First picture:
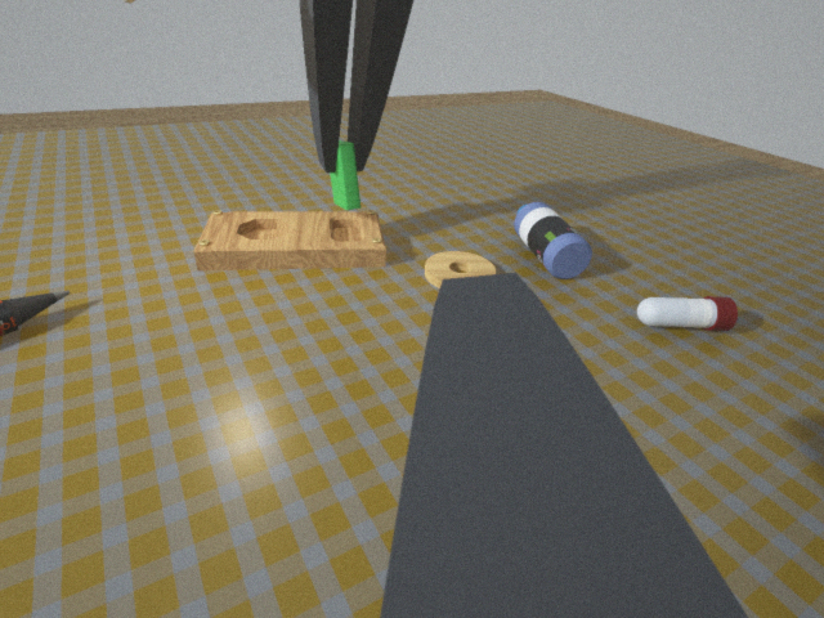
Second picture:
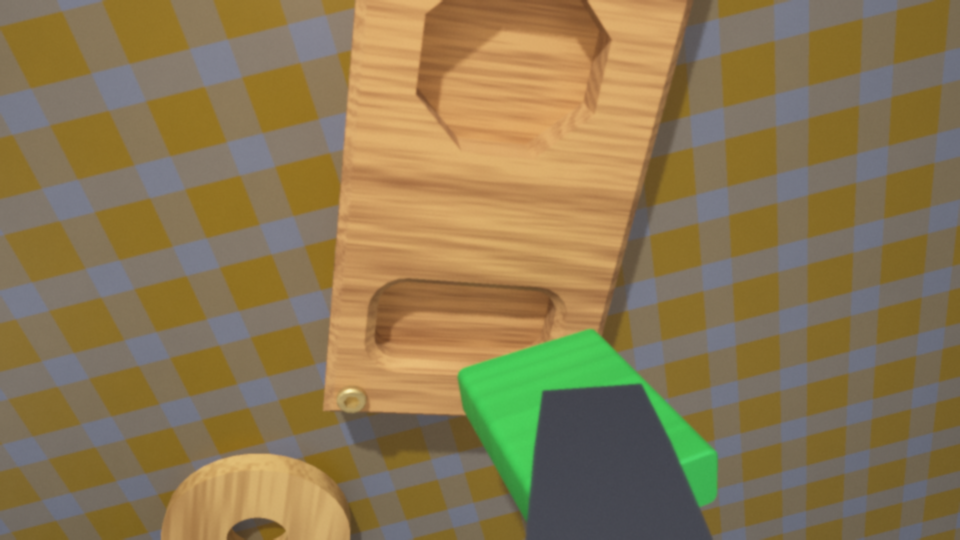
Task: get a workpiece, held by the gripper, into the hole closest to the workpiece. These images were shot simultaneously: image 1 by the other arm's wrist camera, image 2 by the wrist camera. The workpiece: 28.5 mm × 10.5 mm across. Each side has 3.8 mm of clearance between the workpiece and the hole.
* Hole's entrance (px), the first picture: [346, 228]
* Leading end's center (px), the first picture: [347, 205]
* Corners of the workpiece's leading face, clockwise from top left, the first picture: [334, 203], [347, 201], [361, 208], [346, 210]
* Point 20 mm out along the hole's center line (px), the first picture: [346, 199]
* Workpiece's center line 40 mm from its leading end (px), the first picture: [339, 142]
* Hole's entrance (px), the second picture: [467, 330]
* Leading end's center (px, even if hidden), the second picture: [529, 369]
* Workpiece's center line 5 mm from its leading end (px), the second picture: [540, 383]
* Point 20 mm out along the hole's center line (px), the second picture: [480, 392]
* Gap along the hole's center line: 11.0 mm
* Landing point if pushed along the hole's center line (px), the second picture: [519, 337]
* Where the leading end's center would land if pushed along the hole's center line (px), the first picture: [347, 221]
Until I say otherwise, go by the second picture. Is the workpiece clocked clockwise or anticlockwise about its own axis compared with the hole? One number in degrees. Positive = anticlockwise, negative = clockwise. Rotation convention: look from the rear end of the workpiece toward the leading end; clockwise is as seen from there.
16
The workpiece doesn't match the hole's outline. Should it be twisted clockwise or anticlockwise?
clockwise
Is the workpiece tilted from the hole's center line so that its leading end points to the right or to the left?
Left
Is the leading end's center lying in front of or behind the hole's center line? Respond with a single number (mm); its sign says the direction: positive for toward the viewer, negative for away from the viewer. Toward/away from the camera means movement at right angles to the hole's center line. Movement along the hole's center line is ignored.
-5.1
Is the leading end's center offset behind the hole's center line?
Yes
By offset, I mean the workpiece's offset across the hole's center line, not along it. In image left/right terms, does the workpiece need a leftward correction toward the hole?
Yes
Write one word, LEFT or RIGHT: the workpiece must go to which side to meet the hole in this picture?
LEFT
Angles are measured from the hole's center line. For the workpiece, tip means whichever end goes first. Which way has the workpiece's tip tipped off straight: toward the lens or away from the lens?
Away from the lens, by 2°.
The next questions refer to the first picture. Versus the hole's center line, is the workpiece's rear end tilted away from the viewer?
Yes
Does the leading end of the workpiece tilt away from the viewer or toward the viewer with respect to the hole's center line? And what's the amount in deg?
Toward, 10°
